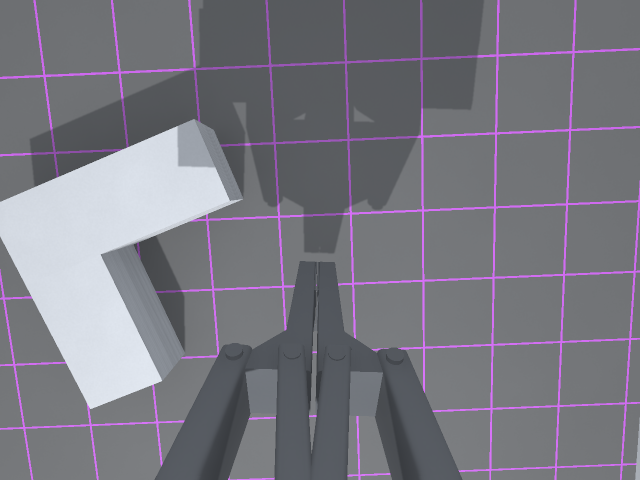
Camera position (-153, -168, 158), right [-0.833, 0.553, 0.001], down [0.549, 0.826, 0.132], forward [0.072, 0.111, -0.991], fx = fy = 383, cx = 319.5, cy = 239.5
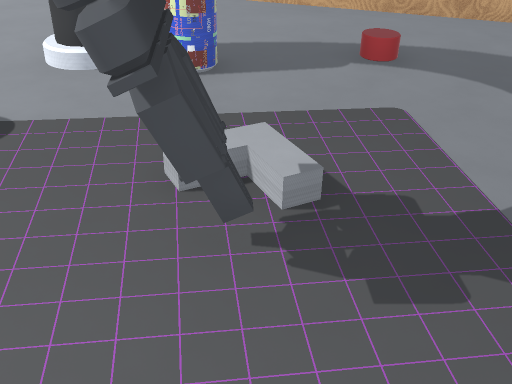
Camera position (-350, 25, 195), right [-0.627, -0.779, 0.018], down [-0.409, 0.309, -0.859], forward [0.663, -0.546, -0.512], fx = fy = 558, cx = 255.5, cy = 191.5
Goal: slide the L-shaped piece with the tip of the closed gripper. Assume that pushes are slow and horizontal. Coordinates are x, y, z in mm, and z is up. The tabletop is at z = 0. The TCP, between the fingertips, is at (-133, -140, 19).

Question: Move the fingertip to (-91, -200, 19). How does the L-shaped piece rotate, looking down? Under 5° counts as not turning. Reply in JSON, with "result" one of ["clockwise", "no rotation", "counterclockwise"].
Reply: {"result": "counterclockwise"}

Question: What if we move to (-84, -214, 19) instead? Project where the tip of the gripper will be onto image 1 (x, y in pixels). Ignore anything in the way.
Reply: (88, 188)

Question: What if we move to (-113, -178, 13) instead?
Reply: (217, 224)

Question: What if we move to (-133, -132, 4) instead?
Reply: (327, 289)
